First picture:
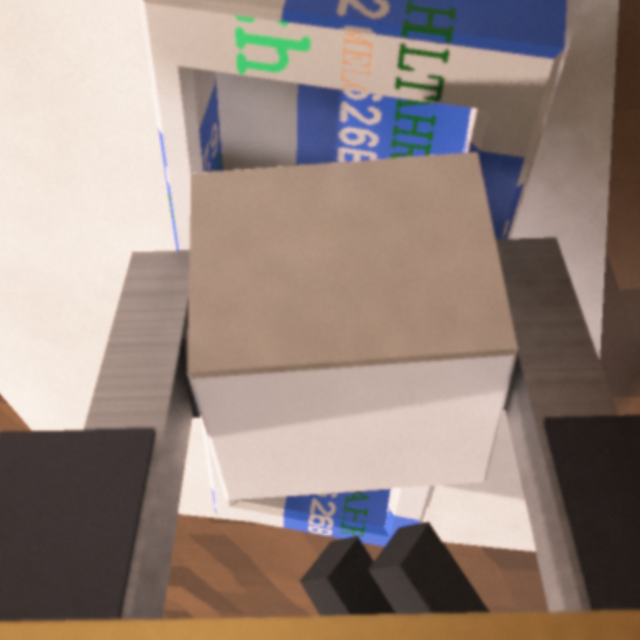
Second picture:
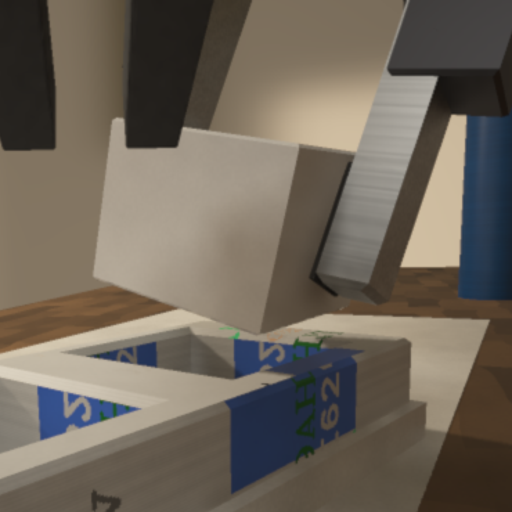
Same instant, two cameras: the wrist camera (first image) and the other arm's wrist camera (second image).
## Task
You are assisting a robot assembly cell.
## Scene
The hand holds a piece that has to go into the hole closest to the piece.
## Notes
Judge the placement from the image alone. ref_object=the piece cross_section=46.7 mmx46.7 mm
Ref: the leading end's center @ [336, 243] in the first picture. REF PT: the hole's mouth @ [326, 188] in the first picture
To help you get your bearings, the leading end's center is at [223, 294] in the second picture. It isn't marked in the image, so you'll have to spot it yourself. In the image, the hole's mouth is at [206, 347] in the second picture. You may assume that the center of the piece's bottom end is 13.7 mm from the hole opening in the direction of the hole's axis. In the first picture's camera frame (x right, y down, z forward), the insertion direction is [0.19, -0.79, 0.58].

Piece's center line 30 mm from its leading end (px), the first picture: [350, 391]
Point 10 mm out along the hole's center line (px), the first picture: [316, 229]
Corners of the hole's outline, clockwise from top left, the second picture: [69, 351], [190, 327], [342, 342], [230, 376]
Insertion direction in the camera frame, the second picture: [0.03, 0.99, 0.15]
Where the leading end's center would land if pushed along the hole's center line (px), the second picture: [224, 347]
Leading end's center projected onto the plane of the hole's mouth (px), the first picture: [348, 186]
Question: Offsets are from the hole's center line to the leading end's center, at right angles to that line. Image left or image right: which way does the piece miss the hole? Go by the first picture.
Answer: Image right
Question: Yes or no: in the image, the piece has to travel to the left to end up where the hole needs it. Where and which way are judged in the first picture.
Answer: Yes
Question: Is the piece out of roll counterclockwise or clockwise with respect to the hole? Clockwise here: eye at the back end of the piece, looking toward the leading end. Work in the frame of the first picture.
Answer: Counterclockwise
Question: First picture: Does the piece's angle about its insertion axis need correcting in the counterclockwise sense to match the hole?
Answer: No.
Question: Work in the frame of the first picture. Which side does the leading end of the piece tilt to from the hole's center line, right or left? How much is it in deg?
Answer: Left, 14°
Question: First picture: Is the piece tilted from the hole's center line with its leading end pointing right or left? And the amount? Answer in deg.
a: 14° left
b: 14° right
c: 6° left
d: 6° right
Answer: a
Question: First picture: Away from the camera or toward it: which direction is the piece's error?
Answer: Toward the camera.
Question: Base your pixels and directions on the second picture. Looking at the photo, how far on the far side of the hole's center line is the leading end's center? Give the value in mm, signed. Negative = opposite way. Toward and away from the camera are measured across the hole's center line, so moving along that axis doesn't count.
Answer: -1.2
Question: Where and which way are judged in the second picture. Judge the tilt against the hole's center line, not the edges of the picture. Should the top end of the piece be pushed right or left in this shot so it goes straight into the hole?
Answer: Left.
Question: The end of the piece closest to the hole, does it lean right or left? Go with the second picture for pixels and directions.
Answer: It leans left.
